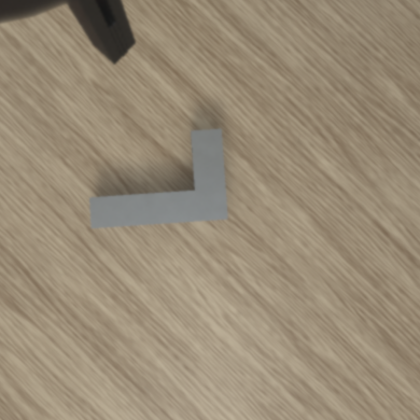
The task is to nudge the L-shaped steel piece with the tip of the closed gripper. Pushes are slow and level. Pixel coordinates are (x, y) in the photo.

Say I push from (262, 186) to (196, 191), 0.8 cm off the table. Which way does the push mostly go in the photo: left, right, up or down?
left

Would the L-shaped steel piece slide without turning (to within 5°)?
Yes.
